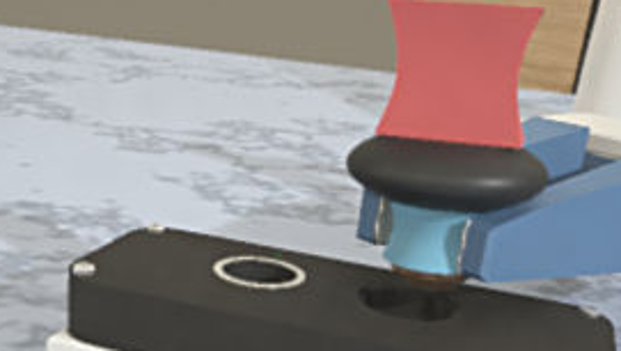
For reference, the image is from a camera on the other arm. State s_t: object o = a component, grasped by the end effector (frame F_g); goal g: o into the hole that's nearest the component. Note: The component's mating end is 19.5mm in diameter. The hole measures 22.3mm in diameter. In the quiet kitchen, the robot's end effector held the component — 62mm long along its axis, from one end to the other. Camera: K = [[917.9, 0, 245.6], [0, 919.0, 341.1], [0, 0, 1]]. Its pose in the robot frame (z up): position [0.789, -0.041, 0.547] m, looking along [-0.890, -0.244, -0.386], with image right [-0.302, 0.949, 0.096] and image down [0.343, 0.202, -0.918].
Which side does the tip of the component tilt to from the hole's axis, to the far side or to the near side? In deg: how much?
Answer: 2° to the near side

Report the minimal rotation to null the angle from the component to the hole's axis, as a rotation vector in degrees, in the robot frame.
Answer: [-3, 2, 0]

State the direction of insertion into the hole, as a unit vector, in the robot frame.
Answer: [0.00, 0.00, -1.00]

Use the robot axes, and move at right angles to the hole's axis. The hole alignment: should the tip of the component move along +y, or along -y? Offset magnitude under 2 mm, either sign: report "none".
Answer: -y

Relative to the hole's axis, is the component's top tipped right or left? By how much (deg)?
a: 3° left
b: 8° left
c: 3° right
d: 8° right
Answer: a

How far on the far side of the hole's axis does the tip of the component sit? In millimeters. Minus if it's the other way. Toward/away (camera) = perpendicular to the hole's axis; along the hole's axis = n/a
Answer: 4

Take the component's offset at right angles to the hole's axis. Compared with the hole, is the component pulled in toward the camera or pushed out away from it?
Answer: Pushed out

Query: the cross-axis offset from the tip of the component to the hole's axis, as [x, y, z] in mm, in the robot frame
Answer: [4.1, -4.0, 0.0]

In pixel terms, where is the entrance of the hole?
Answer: (408, 301)

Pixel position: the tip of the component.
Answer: (430, 283)

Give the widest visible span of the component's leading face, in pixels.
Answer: 47

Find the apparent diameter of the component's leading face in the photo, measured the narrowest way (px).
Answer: 13

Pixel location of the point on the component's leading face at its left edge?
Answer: (407, 280)

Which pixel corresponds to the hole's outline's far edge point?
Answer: (411, 287)

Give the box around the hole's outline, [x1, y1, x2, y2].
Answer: [361, 285, 456, 319]

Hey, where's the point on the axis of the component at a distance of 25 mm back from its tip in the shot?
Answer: (444, 177)

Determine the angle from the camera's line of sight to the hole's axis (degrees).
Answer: 71

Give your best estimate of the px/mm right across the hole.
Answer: 4.3

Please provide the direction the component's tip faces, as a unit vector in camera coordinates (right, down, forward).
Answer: [-0.06, 0.94, 0.35]

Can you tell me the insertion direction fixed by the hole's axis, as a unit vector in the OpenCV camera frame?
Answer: [-0.10, 0.92, 0.39]

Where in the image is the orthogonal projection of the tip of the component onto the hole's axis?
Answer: (411, 285)

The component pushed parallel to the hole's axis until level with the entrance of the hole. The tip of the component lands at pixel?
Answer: (427, 299)
